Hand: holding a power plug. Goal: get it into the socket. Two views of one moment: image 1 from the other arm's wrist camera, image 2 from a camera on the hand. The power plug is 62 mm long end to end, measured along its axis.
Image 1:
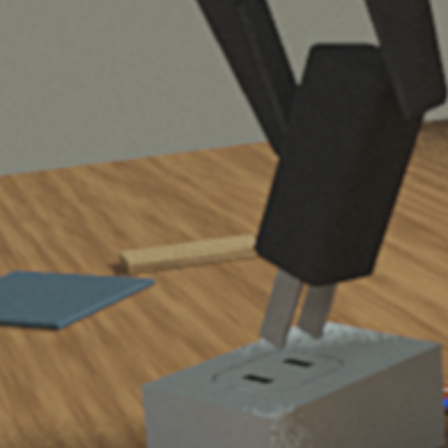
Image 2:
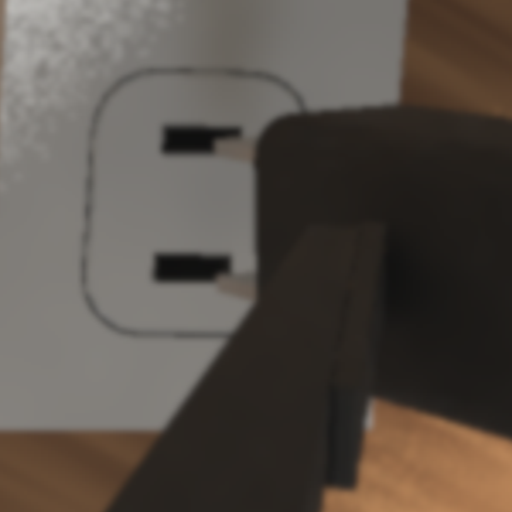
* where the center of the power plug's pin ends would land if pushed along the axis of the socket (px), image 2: (229, 192)
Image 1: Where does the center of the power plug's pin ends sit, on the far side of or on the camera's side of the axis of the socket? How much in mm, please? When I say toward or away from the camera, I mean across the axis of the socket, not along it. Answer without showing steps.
camera's side, 1 mm
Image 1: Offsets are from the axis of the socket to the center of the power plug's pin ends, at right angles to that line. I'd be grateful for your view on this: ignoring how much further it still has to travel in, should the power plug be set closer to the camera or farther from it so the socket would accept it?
farther
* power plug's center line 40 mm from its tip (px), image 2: (493, 267)
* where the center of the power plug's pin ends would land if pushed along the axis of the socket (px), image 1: (292, 371)
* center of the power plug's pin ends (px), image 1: (289, 338)
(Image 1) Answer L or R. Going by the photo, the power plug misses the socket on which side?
R
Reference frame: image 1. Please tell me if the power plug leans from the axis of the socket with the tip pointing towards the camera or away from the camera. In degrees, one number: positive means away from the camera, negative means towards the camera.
8
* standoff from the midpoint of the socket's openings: 7 mm
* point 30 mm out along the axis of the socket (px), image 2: (253, 292)
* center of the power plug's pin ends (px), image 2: (243, 212)
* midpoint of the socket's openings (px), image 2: (196, 204)
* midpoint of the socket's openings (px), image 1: (278, 370)
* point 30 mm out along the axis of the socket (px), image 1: (267, 234)
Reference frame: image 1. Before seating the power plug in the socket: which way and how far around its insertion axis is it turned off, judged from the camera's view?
counterclockwise 3°
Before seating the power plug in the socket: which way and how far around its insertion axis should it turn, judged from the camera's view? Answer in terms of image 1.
clockwise 3°
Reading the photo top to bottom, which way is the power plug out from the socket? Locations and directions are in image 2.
Toward the top
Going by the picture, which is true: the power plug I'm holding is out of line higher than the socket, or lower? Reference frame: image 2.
higher
